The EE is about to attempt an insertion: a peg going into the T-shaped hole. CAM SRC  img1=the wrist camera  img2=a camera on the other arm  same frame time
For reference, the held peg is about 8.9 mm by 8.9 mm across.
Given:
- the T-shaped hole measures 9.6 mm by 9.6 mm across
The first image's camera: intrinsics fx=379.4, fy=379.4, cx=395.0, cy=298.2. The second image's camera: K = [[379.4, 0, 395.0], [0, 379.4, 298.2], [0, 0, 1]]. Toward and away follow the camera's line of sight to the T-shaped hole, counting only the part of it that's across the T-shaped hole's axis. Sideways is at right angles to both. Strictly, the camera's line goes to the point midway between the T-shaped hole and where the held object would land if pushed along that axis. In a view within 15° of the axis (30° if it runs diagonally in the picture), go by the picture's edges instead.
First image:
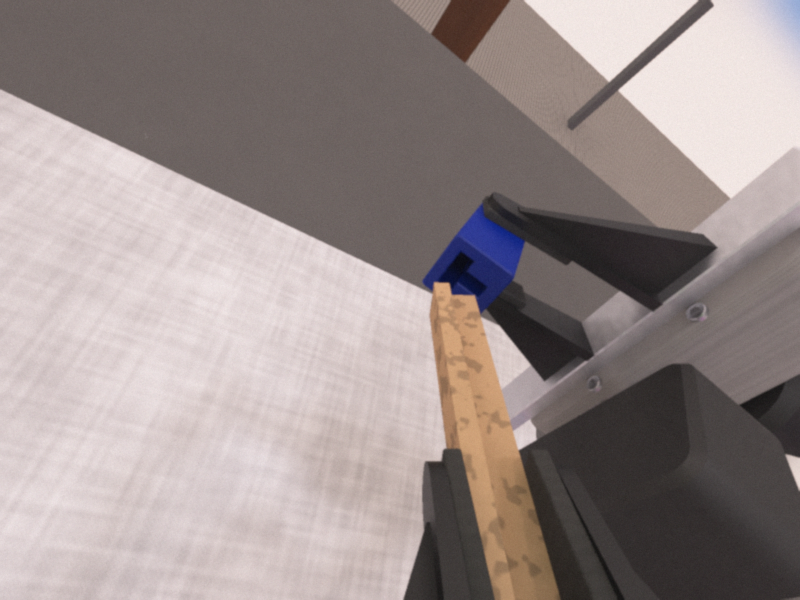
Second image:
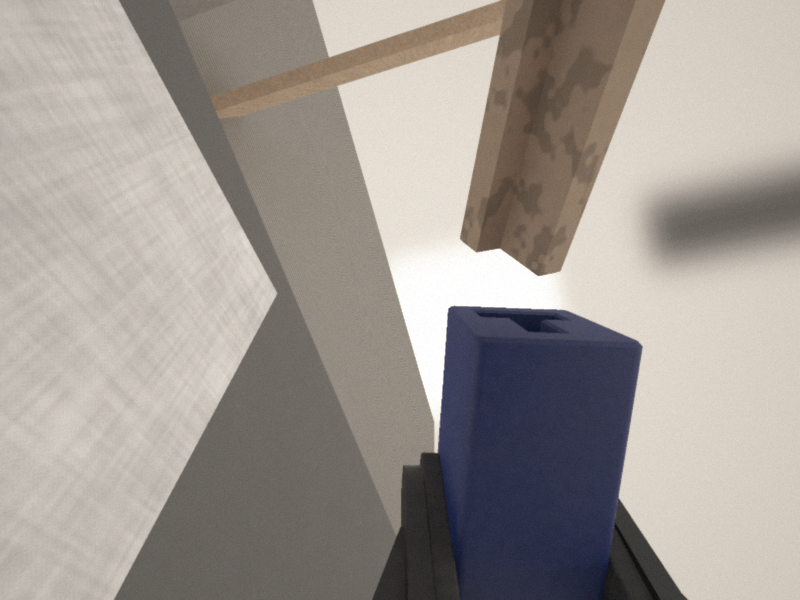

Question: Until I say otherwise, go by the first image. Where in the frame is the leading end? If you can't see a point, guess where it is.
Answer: (452, 299)

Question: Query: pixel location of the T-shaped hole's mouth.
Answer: (465, 280)

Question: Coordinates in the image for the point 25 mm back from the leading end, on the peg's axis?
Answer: (472, 397)

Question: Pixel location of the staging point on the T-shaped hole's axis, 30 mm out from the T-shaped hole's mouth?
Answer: (423, 355)

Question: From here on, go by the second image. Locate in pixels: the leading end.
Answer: (518, 255)

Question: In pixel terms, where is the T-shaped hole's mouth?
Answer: (529, 320)

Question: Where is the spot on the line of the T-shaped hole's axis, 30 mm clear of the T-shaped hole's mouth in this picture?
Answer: (562, 9)

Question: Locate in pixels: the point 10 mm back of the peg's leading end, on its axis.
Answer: (547, 156)

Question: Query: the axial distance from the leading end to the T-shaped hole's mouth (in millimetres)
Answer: 6.9

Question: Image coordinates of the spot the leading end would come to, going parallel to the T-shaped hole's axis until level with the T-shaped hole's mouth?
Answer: (511, 319)

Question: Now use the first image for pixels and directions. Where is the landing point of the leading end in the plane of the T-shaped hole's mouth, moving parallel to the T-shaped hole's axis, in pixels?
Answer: (460, 285)

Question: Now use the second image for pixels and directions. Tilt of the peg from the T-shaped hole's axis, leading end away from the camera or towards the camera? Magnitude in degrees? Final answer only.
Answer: 24° away

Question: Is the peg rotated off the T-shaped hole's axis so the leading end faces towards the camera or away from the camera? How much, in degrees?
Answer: 24° away

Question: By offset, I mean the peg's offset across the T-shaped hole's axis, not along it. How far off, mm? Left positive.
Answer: 1.8 mm

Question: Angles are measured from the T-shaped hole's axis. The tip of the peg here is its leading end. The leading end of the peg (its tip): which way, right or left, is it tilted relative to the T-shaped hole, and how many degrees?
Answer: Left, 10°

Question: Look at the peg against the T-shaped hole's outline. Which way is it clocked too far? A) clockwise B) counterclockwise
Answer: B

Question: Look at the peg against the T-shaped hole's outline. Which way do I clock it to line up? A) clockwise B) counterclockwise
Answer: A

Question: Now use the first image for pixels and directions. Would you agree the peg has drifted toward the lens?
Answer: No

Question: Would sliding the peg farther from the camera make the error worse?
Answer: Yes
